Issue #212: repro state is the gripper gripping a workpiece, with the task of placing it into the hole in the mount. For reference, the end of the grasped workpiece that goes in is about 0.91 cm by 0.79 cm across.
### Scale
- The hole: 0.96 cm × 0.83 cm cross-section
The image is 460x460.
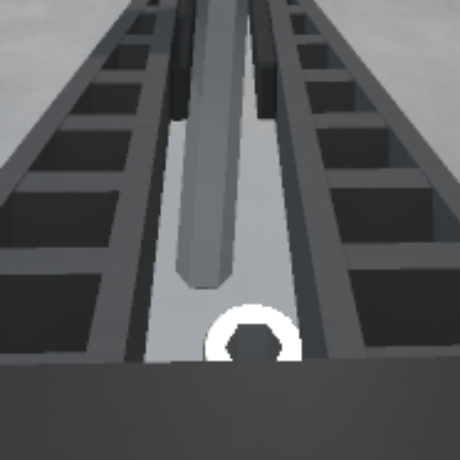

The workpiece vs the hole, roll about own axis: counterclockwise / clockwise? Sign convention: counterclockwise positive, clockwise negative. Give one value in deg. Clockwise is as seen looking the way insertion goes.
-0.2
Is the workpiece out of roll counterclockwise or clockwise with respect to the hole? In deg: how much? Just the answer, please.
Clockwise, 0.2°
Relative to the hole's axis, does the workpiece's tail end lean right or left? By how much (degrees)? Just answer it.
Right, 3.3°
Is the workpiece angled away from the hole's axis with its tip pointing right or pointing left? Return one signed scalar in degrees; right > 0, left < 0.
-3.3
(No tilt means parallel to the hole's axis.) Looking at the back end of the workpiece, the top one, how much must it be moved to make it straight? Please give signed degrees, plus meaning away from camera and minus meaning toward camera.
-12.4°
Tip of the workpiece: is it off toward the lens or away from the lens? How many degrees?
Toward the lens, 12.4°
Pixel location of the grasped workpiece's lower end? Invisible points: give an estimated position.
(203, 276)
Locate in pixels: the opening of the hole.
(253, 346)
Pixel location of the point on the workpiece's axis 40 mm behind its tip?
(221, 9)
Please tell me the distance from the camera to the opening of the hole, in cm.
15.5 cm
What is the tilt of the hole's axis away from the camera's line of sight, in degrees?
46.8°
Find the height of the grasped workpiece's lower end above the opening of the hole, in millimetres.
11 mm
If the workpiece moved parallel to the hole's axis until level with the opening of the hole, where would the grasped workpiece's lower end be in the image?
(202, 344)
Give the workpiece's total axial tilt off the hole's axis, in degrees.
12.8°
